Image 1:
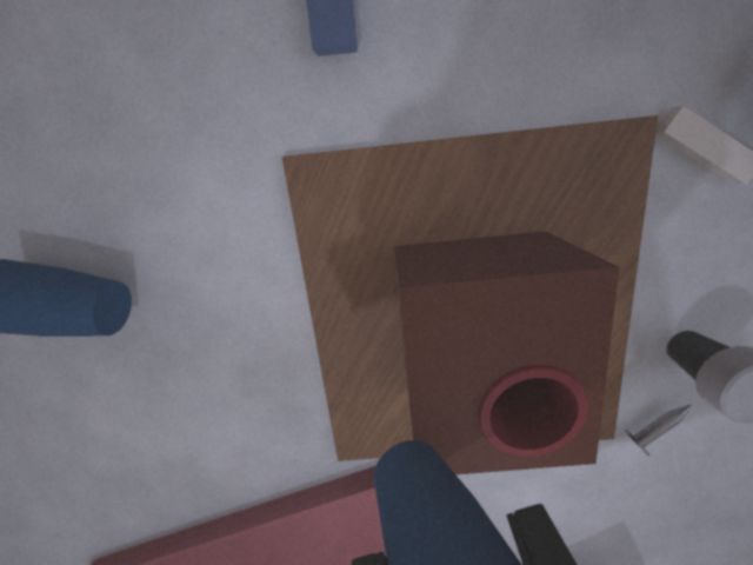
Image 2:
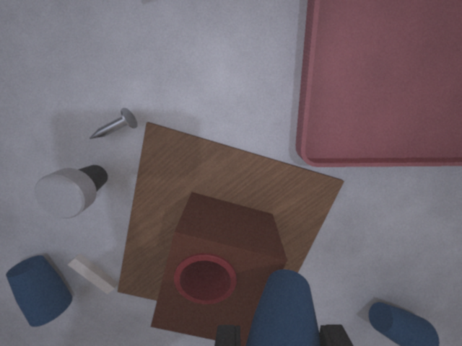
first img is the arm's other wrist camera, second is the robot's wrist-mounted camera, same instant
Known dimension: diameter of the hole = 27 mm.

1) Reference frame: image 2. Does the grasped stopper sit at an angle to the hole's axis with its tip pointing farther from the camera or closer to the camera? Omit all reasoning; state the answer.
farther
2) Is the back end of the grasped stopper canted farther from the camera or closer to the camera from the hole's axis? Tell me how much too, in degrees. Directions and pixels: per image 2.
closer, 2 degrees
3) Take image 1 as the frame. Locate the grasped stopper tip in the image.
(406, 470)
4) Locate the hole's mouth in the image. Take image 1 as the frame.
(533, 415)
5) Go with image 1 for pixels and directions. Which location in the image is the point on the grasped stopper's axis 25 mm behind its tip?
(440, 544)
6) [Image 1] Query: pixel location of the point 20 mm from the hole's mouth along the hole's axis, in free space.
(565, 469)
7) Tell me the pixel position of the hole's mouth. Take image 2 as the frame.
(205, 281)
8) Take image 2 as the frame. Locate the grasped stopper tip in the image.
(288, 286)
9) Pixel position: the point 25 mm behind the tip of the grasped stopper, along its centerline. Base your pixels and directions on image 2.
(284, 335)
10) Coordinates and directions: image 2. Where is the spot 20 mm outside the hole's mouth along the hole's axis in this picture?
(199, 317)
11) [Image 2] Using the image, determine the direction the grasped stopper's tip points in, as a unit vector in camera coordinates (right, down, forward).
[0.28, -0.29, 0.91]
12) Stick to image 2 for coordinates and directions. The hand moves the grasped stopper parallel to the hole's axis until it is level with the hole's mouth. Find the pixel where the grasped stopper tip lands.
(286, 280)
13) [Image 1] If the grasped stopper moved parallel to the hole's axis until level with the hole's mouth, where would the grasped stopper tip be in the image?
(405, 458)
